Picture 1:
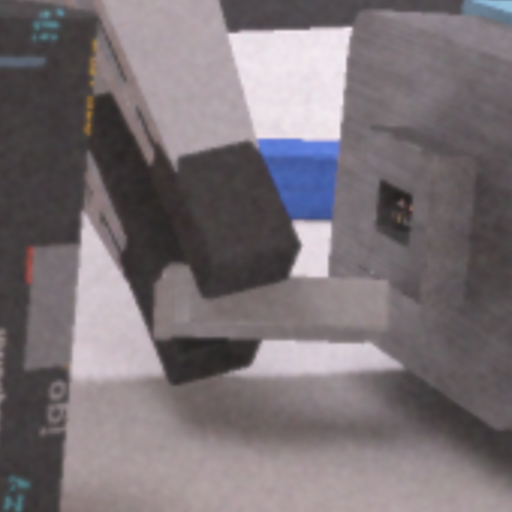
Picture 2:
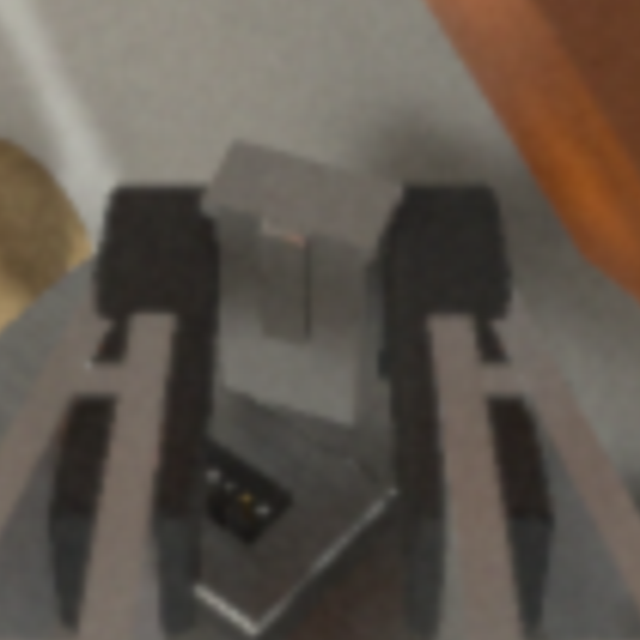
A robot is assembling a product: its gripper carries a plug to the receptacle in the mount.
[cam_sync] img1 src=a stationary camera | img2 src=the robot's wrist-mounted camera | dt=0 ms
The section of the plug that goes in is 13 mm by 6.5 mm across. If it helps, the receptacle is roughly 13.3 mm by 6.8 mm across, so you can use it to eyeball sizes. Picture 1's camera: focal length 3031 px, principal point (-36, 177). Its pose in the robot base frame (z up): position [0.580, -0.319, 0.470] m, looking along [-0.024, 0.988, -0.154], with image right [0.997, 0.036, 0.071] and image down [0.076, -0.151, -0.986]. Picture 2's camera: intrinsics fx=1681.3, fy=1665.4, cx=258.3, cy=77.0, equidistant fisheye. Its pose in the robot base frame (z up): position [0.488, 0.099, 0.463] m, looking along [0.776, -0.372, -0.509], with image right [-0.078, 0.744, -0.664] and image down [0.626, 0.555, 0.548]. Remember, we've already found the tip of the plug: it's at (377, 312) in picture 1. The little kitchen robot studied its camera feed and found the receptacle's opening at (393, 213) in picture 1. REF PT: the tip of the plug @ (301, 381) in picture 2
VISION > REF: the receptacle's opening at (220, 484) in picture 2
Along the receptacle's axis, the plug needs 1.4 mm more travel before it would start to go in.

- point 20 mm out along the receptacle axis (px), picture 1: (242, 207)
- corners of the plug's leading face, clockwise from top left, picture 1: (364, 295), (389, 279), (389, 330), (364, 344)
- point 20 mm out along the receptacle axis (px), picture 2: (193, 349)
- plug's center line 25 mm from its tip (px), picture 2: (302, 210)
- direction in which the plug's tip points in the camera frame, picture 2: [0.02, 0.70, 0.72]
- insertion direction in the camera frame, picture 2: [0.09, 0.73, 0.67]
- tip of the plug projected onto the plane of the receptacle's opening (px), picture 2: (302, 390)
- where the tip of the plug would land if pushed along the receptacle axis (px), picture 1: (387, 312)
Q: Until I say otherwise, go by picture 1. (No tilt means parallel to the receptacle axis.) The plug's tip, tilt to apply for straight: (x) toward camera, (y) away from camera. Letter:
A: y
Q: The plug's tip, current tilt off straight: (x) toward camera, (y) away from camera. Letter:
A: x
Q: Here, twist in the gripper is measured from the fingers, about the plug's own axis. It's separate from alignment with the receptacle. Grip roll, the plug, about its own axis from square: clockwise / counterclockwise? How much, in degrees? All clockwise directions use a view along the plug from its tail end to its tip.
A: clockwise, 20°
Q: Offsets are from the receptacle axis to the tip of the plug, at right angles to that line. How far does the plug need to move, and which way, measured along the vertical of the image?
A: 13 mm toward the top
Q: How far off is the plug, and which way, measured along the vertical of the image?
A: 13 mm toward the bottom
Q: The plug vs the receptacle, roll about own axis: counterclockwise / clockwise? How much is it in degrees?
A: counterclockwise, 20°
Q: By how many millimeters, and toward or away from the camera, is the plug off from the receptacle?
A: 1 mm away from the camera.
